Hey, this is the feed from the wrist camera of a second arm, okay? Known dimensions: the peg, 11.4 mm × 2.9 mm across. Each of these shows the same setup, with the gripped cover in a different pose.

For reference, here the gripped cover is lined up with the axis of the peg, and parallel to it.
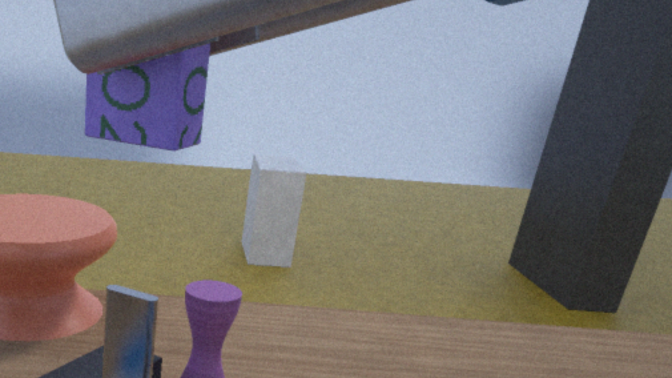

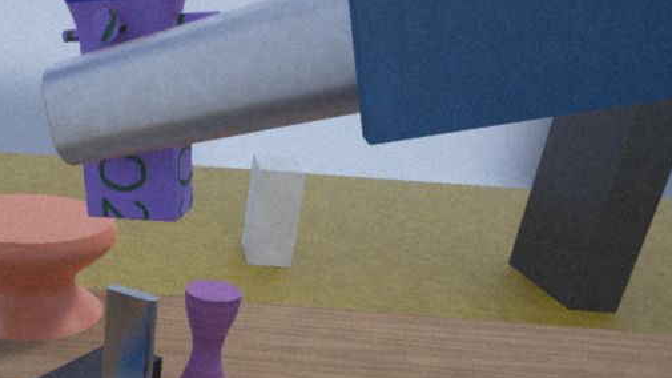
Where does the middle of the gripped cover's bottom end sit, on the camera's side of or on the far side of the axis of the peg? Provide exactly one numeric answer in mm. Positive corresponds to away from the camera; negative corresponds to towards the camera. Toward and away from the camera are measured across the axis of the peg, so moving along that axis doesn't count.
6.5

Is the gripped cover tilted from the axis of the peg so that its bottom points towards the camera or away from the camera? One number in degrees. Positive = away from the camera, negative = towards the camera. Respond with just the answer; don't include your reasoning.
2

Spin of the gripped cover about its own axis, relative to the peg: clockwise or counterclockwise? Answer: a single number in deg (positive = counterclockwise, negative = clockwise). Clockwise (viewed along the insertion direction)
9

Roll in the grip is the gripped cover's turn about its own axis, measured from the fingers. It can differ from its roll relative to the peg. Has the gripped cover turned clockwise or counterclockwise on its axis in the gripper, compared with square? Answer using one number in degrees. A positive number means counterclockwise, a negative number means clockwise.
9

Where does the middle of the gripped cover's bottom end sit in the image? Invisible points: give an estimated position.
[140, 211]

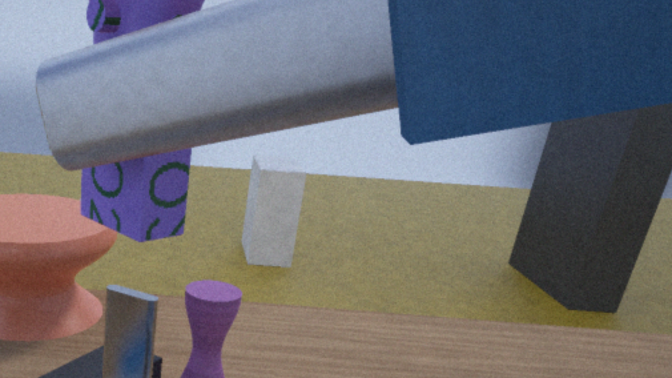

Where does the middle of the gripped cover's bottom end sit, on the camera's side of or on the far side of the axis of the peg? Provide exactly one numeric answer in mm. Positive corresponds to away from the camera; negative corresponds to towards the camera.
-4.7

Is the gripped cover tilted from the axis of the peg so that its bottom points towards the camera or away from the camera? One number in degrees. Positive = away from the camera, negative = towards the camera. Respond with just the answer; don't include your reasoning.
0

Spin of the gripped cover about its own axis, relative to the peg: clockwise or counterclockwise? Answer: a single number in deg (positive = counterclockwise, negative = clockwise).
-22

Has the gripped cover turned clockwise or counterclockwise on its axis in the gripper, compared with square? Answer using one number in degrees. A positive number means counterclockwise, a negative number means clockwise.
-22

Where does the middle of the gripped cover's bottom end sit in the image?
[130, 224]

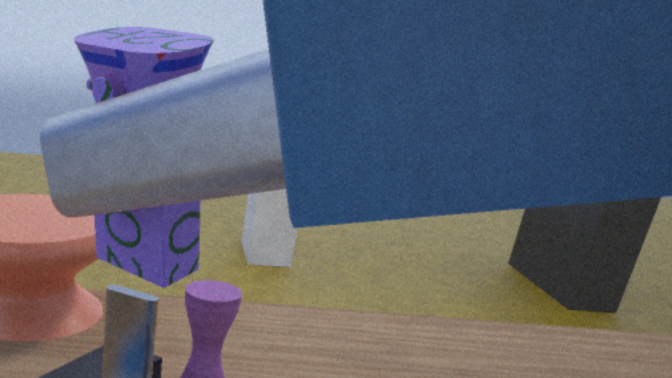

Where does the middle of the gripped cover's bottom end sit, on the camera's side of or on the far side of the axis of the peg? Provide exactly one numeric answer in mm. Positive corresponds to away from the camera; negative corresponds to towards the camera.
1.3

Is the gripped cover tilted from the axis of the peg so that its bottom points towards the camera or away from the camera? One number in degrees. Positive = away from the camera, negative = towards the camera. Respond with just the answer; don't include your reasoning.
8

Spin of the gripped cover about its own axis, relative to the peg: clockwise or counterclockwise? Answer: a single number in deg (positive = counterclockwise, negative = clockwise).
-14

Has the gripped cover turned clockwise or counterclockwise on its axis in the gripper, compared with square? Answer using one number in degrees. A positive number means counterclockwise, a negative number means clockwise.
0

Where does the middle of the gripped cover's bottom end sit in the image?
[146, 263]

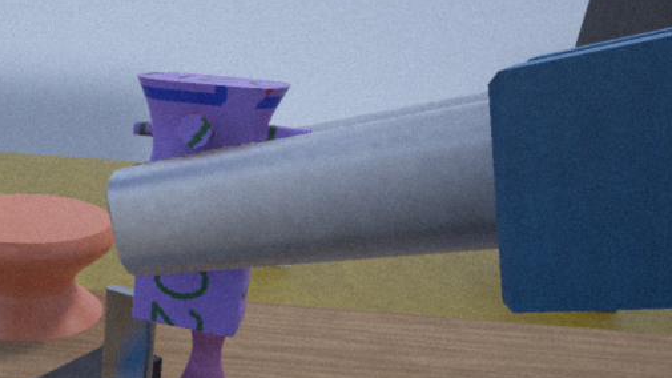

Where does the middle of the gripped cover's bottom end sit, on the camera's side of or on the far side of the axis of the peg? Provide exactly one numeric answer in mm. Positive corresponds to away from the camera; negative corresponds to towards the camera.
-10.3

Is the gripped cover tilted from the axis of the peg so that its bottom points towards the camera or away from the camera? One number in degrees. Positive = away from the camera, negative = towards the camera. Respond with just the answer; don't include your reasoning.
0

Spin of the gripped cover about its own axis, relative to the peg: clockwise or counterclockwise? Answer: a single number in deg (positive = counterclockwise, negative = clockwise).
13

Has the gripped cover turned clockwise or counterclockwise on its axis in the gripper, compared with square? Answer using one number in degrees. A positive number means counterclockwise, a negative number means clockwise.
13

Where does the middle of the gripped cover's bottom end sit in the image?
[188, 317]

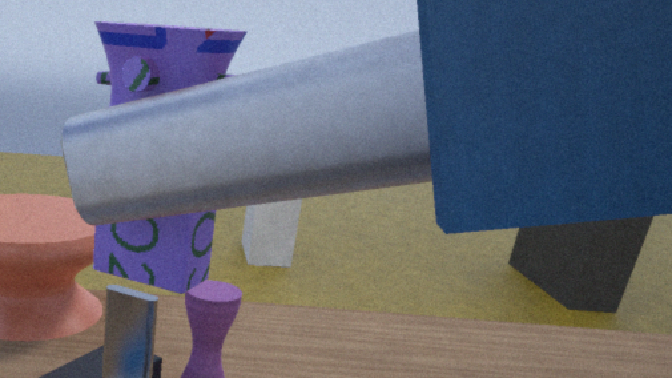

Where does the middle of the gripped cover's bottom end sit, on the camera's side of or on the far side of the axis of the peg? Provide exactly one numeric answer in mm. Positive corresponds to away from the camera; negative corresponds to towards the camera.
-8.7

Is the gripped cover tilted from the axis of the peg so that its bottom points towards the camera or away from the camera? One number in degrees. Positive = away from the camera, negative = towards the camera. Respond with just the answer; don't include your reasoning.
0

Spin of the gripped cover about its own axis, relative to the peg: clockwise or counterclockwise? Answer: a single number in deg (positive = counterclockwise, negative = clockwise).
-1

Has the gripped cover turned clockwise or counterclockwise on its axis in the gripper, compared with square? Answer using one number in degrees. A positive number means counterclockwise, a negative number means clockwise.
0

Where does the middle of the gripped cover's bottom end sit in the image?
[150, 274]

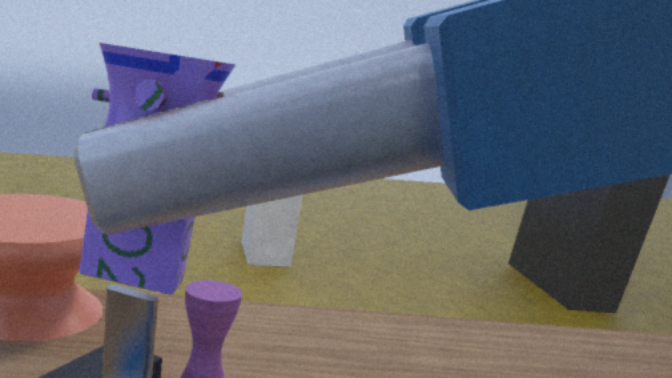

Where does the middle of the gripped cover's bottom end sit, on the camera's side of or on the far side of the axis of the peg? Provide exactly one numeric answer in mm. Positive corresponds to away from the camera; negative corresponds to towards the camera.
0.1

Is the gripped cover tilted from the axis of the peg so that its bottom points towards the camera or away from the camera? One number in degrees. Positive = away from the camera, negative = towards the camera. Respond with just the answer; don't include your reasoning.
-3

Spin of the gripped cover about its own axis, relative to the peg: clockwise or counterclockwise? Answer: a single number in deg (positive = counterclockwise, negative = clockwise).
16

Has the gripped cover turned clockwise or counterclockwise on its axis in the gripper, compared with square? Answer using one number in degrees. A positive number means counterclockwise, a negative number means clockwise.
0

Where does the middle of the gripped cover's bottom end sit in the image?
[131, 277]

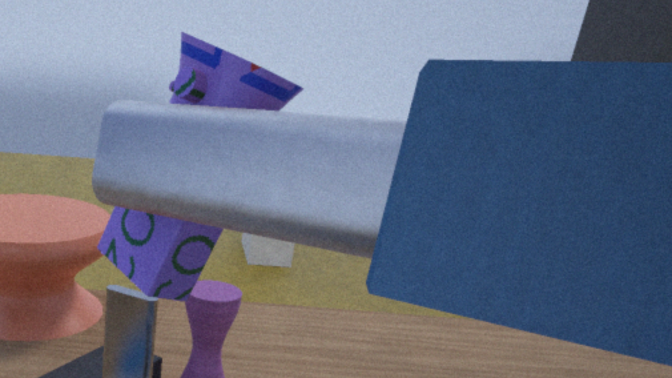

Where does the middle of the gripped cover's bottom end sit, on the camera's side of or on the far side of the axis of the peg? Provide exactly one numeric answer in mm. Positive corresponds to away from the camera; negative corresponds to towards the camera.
-4.0

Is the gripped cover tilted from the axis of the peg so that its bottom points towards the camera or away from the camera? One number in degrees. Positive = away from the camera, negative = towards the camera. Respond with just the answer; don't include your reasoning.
-2

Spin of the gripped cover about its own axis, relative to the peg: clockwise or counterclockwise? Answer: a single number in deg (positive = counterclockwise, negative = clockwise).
-25

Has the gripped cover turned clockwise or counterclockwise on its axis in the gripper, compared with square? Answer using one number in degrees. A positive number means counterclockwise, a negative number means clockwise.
-11

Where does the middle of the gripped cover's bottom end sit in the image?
[140, 274]
